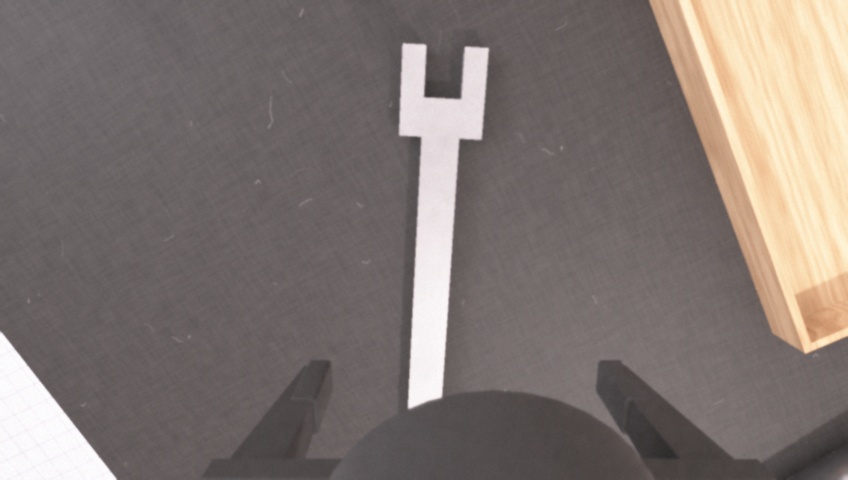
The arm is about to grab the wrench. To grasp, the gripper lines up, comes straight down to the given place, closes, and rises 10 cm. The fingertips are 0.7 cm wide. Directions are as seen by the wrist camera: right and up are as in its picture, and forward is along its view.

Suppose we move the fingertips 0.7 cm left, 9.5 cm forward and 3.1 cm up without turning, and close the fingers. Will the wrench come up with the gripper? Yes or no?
No

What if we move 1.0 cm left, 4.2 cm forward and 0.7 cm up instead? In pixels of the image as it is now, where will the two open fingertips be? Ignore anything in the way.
(327, 325) and (528, 325)

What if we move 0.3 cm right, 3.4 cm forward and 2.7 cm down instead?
(360, 427) and (571, 427)
